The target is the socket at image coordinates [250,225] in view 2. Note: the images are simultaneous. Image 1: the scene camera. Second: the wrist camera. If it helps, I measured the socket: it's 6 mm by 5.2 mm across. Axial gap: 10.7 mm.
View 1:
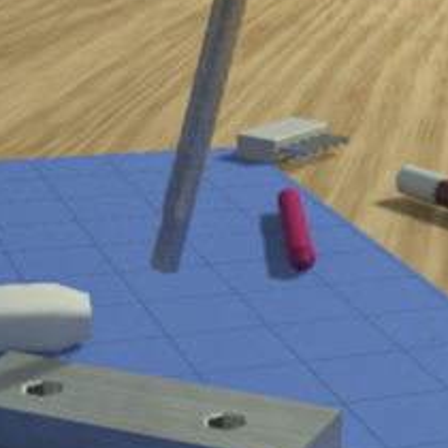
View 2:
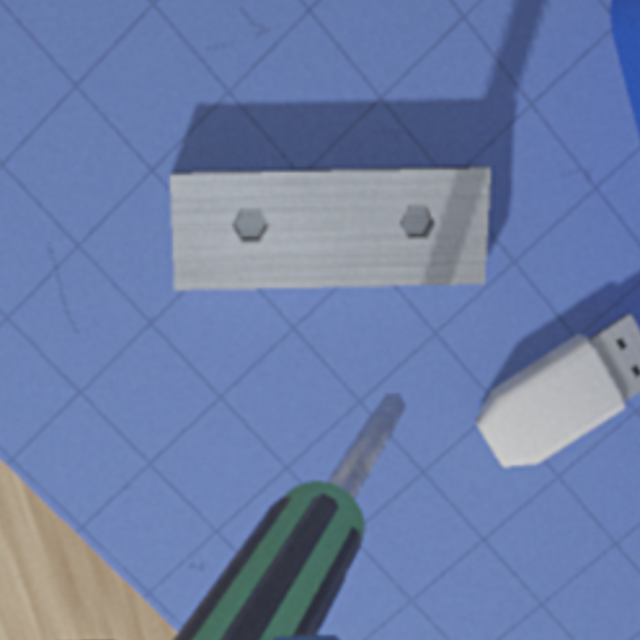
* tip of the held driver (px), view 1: [163, 268]
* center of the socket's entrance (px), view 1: [224, 420]
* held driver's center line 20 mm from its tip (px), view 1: [191, 156]
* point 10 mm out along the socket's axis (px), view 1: [224, 357]
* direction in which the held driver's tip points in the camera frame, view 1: [-0.29, 0.85, 0.43]
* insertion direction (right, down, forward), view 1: [-0.04, 0.91, 0.40]
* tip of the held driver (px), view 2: [393, 405]
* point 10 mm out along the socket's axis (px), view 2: [251, 230]
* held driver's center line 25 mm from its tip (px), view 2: [370, 441]
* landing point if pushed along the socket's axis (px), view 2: [387, 393]
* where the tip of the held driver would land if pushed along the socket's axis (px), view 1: [164, 328]
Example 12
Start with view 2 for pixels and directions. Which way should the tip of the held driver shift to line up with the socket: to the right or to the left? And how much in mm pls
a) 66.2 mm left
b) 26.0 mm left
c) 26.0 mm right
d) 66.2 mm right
b
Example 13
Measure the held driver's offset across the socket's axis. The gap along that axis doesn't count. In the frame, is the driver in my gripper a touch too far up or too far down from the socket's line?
down
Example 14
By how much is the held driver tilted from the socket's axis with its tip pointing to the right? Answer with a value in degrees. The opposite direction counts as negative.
15
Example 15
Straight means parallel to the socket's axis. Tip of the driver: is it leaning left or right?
Right.
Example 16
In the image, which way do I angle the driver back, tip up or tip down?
Tip down
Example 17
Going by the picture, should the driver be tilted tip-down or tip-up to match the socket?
tip-down
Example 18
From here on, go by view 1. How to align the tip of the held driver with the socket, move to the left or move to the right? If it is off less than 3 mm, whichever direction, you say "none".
right
